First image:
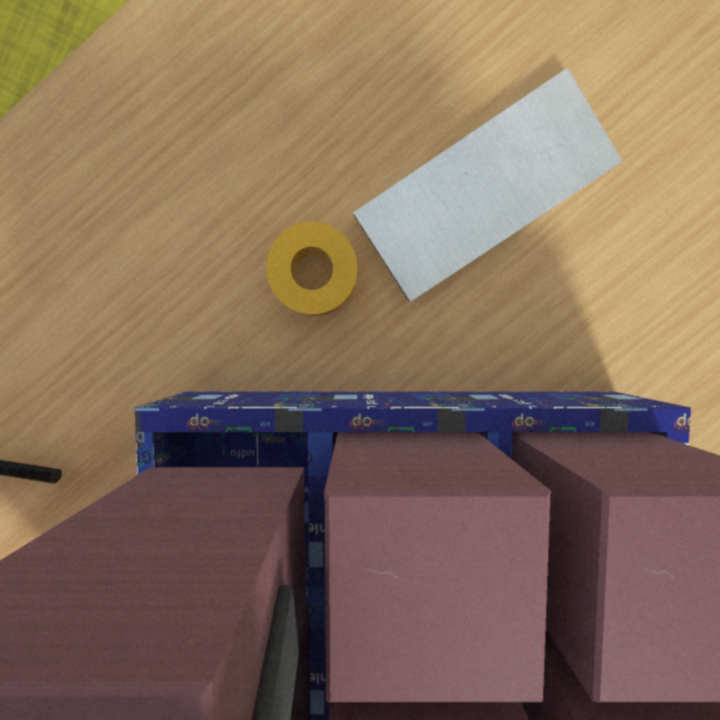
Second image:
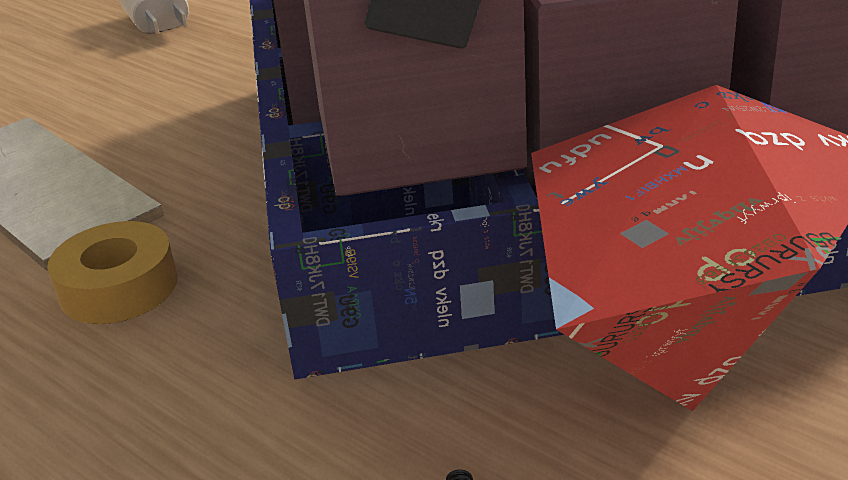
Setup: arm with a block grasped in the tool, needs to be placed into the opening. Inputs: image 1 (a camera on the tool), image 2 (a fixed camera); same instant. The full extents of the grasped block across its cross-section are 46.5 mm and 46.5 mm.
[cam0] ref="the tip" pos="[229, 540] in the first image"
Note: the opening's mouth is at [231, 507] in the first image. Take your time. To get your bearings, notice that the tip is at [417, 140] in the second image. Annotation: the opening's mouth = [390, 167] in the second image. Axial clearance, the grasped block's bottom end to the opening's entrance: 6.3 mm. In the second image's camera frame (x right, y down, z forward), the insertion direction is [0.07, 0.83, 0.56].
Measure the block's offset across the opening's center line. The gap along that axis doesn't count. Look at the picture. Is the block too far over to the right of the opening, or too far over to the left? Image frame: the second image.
right
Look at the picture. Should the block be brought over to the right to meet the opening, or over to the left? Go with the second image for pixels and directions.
left
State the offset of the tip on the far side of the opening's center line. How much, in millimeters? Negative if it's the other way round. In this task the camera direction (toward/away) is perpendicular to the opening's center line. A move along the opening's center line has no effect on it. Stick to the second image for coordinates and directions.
1.9
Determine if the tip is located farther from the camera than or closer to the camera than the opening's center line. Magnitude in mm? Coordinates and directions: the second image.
Farther, 1.9 mm
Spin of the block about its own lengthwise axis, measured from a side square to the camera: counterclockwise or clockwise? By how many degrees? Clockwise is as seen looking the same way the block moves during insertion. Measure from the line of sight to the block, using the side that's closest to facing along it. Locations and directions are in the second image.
Counterclockwise, 7°
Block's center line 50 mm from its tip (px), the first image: [147, 668]
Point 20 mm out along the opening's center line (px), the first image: [209, 537]
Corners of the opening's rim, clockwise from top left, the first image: [152, 432], [307, 432], [309, 581], [158, 581]
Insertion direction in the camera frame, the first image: [0.00, -0.08, 1.00]
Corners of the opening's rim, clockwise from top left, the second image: [289, 138], [464, 113], [505, 201], [302, 232]
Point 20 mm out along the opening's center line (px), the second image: [383, 98]
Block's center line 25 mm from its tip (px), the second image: [409, 49]
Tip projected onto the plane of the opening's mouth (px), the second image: [418, 161]
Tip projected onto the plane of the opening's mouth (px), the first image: [235, 531]
